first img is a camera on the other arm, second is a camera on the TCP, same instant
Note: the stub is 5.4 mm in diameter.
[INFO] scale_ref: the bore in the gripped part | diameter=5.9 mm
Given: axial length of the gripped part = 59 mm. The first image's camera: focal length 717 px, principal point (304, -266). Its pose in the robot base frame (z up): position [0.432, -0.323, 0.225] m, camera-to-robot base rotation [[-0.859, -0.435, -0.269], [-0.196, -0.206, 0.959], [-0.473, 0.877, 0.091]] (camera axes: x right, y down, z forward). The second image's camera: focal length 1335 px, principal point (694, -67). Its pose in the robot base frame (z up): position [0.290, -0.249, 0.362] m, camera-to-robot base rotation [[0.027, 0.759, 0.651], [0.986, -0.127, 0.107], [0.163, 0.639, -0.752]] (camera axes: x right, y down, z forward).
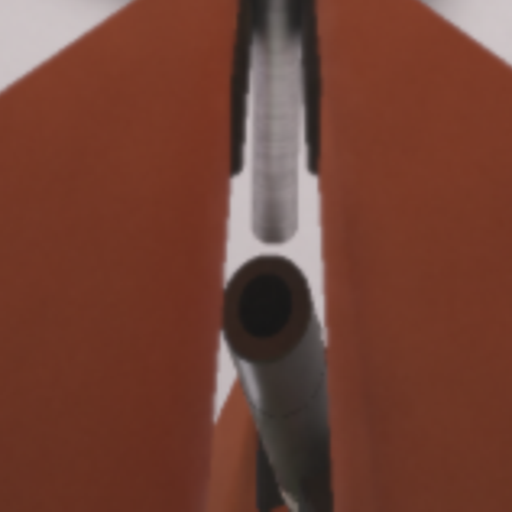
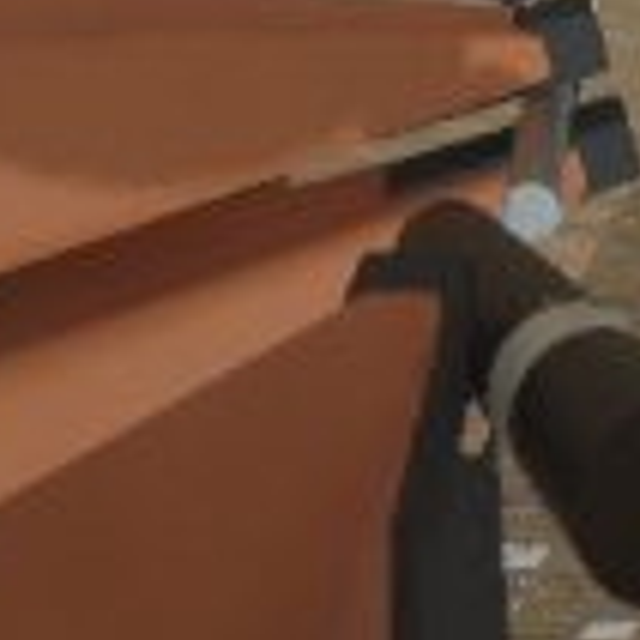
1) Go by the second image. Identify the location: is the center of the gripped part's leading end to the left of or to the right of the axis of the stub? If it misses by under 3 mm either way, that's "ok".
left
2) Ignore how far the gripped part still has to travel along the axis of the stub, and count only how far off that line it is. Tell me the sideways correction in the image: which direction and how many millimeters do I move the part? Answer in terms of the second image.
Right, 6 mm
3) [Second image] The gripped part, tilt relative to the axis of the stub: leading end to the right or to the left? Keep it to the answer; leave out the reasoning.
left
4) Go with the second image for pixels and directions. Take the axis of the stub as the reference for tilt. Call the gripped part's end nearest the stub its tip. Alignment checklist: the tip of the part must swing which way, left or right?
right
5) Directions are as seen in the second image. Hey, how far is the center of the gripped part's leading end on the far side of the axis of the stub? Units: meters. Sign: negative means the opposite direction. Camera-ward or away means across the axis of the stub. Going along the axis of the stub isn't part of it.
0.004
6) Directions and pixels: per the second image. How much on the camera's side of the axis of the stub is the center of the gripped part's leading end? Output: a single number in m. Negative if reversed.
-0.004
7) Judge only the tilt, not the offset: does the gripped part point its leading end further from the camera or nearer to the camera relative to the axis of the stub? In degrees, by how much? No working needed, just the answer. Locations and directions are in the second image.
further, 18°
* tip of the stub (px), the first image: (274, 226)
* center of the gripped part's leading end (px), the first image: (265, 304)
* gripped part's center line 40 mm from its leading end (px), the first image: (310, 451)
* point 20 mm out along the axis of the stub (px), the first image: (272, 377)
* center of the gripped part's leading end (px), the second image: (448, 254)
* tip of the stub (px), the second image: (530, 211)
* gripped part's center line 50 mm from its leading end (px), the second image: (619, 442)
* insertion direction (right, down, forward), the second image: [-0.05, -0.24, 0.97]
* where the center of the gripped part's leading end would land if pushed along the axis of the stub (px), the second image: (451, 242)
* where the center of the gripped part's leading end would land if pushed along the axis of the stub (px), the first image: (265, 285)
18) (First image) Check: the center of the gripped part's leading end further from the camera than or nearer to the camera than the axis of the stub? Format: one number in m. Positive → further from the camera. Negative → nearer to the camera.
-0.008
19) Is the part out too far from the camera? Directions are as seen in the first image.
No
